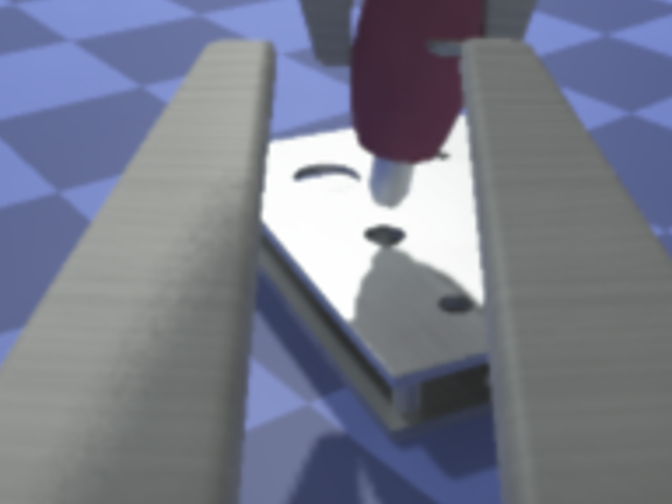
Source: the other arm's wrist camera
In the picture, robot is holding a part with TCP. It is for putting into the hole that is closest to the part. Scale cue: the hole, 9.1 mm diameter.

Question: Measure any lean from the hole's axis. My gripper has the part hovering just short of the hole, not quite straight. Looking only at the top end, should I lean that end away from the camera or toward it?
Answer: Toward the camera.
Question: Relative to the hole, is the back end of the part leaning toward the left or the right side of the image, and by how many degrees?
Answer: Toward the right side, 9 degrees
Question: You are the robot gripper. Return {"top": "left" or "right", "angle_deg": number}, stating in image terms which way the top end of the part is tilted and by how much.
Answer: {"top": "right", "angle_deg": 9}
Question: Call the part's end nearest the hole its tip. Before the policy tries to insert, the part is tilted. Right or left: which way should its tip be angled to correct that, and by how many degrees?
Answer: Right, 9 degrees
